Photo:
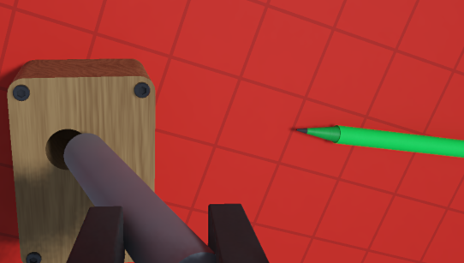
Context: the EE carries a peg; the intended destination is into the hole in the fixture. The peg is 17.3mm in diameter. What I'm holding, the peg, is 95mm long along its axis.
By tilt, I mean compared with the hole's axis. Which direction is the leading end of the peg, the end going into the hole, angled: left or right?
left
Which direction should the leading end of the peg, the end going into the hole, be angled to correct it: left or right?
right
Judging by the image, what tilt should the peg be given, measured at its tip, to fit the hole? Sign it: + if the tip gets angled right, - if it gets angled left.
16.6°
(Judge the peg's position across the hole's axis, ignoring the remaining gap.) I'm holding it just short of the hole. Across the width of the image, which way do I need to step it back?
To the left.
